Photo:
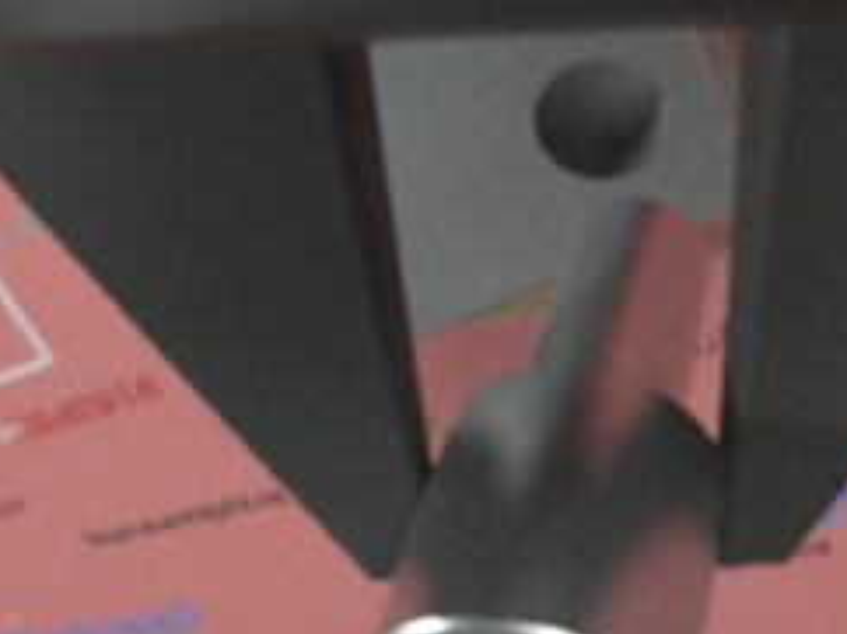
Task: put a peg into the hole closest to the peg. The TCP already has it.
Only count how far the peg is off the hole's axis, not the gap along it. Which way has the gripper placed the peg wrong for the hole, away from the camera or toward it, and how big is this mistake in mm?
Away from the camera, 4.9 mm.
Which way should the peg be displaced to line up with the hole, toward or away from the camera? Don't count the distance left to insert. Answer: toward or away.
toward
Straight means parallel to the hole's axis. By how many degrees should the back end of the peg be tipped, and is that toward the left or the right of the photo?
12°, toward the right.
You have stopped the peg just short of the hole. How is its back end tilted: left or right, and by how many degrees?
Left, 12°
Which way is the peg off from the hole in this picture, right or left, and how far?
Right, 3.5 mm
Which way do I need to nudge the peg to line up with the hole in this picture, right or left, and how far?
Left, 3.5 mm
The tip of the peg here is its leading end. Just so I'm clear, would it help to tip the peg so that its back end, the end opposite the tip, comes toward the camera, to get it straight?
Yes
